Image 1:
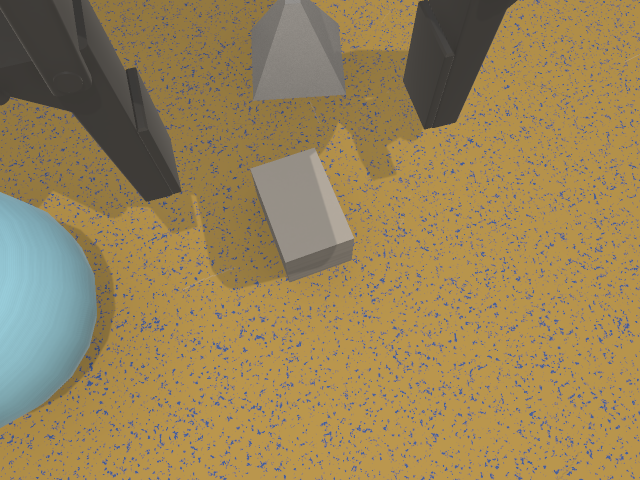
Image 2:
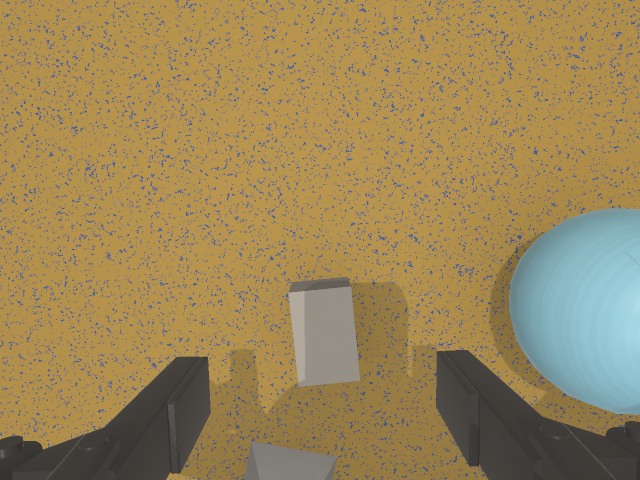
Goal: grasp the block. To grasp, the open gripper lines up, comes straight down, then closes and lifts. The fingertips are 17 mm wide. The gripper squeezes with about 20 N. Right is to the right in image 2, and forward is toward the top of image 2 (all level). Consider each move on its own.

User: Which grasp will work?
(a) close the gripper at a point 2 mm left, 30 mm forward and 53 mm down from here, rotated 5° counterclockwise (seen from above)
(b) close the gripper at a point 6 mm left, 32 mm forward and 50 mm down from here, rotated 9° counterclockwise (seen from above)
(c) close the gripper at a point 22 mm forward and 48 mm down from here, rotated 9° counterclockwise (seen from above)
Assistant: (c)

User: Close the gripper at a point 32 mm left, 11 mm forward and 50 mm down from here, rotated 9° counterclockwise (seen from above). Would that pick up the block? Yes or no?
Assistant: No

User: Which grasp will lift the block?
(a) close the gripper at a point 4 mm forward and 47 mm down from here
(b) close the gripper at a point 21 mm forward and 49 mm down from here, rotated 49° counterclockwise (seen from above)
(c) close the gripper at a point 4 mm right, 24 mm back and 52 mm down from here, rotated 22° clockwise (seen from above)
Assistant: (a)

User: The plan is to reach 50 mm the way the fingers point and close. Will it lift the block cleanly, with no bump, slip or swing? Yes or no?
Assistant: Yes

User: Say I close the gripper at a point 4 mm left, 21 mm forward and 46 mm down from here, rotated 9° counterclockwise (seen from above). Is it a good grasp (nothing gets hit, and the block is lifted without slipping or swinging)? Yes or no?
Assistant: Yes

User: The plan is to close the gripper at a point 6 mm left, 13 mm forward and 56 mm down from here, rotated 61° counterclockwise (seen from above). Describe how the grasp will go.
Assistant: It slips out as the fingers close.

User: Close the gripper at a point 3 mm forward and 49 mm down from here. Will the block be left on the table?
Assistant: No.

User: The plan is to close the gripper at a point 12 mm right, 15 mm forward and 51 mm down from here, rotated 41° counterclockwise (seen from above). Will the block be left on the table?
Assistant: Yes
